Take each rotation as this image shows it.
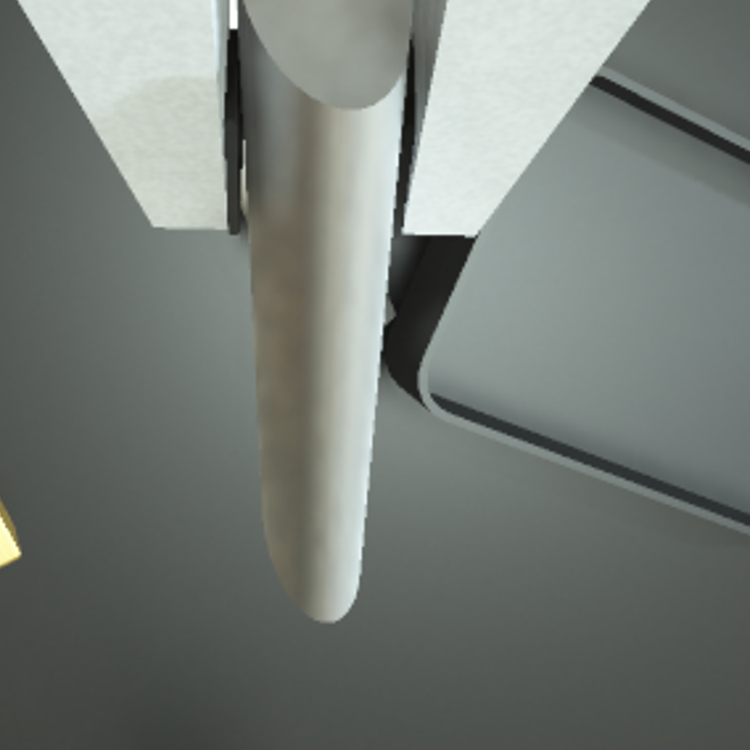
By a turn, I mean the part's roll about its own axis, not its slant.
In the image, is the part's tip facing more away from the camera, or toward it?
away
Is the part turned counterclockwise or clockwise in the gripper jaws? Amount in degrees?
13 degrees counterclockwise
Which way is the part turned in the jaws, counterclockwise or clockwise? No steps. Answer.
counterclockwise
